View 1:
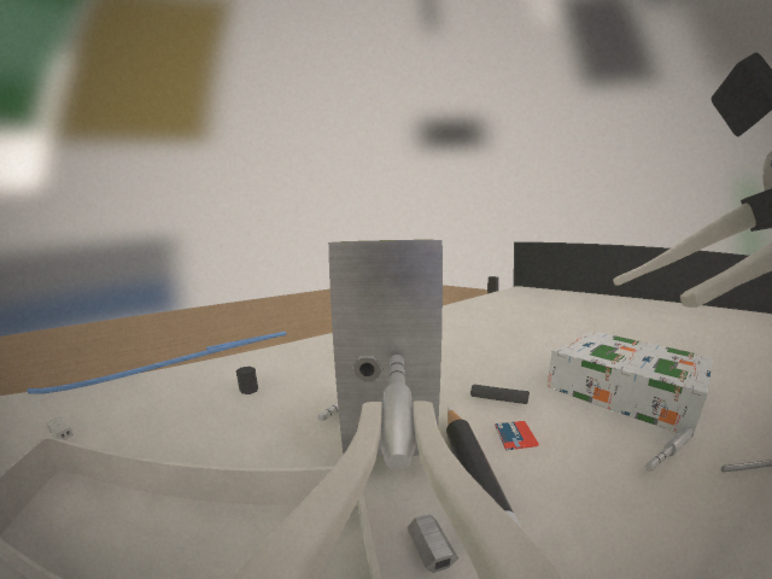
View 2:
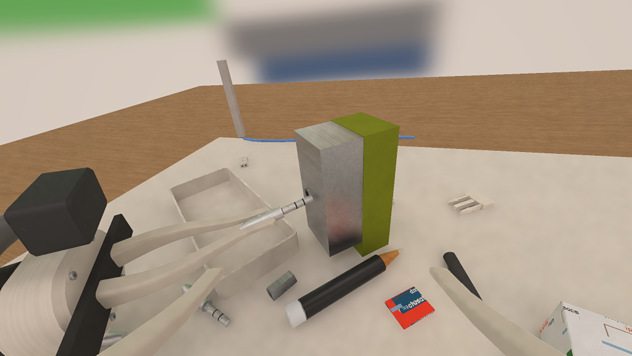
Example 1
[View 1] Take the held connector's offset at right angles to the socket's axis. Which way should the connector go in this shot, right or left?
It should go left.

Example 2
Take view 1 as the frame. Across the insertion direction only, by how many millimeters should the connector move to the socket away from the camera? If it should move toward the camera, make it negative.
+7 mm

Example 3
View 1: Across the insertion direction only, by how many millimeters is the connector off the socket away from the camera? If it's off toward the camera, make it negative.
-7 mm

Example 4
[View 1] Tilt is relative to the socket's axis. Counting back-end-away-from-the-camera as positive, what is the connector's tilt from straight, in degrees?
5 degrees

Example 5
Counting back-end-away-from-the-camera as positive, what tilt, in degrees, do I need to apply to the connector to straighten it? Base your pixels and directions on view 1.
-5 degrees

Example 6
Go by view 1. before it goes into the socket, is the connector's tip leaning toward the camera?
yes
